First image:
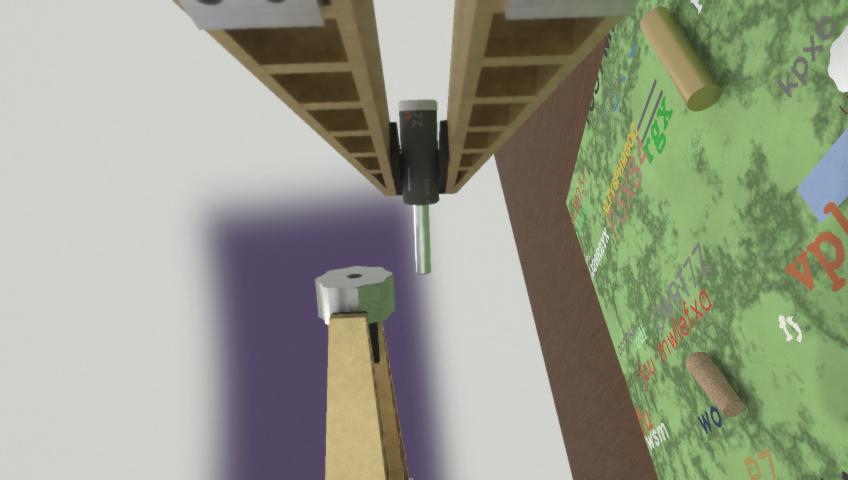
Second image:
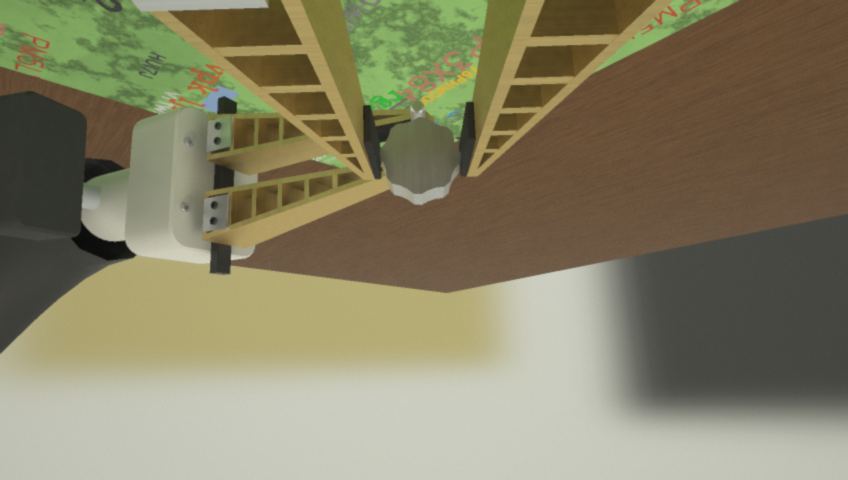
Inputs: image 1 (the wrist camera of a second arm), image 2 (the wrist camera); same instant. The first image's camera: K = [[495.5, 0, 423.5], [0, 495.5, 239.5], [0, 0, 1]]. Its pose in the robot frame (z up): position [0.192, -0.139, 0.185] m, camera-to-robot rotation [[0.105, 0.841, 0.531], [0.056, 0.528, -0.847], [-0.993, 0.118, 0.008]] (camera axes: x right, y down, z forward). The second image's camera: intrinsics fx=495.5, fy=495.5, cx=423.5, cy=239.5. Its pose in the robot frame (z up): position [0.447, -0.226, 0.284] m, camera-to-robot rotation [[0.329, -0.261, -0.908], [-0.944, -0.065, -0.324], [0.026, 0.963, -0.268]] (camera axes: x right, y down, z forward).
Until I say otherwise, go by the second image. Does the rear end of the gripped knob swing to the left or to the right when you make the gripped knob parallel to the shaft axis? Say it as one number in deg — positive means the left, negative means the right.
0
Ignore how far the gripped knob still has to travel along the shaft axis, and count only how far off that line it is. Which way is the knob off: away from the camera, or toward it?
toward
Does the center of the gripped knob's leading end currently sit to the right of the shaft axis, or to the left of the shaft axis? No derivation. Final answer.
Right
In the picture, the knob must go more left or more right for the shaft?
More left
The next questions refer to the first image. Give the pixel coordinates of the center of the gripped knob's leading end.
[354, 276]
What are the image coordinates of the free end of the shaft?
[423, 273]
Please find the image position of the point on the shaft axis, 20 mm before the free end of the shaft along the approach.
[425, 326]
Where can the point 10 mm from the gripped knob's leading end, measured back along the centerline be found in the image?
[356, 303]
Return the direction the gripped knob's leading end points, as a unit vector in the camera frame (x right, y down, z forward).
[-0.04, -0.98, -0.22]
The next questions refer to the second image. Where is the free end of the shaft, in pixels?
[417, 106]
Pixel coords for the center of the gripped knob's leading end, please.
[420, 168]
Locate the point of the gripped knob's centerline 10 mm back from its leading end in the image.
[420, 158]
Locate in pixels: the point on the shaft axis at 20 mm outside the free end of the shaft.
[416, 78]
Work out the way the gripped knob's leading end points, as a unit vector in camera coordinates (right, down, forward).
[0.00, 0.19, 0.98]
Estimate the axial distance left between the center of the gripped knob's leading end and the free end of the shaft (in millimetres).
0.3 mm
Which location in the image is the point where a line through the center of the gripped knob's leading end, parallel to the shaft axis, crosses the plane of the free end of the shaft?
[420, 168]
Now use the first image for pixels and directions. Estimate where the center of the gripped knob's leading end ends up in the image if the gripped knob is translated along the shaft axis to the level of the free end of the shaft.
[354, 275]
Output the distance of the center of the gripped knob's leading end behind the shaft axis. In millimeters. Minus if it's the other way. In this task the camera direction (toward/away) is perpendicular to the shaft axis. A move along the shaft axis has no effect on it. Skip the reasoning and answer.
2.2
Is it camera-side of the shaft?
No.
